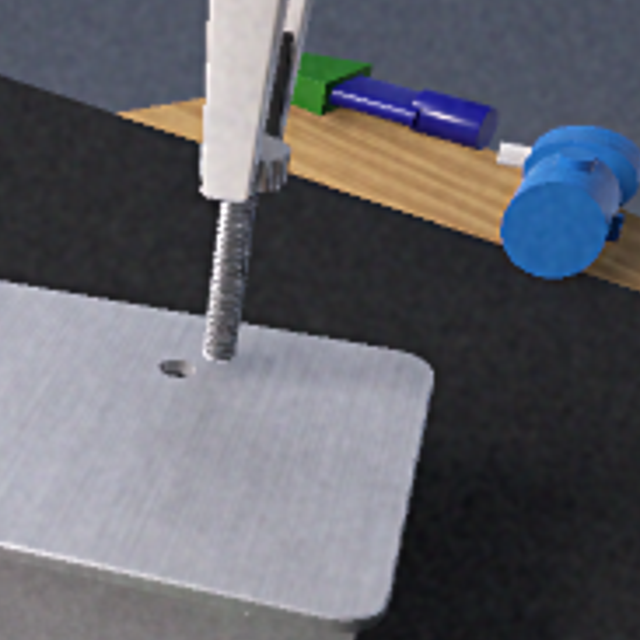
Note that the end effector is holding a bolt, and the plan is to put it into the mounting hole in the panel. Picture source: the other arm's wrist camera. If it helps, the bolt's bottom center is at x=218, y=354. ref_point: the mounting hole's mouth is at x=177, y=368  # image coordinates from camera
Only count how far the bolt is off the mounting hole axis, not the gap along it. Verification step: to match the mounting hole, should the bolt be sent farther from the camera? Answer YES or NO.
NO

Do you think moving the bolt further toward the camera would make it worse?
No

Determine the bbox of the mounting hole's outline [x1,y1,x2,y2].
[159, 359, 195, 377]

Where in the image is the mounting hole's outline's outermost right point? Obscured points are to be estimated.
x=195, y=370

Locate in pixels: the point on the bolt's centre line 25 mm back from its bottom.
x=236, y=222

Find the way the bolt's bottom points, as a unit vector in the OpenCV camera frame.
[-0.03, 0.82, 0.57]

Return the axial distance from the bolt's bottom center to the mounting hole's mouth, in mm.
2.1 mm

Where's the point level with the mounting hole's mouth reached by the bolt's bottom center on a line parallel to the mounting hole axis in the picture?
x=217, y=365
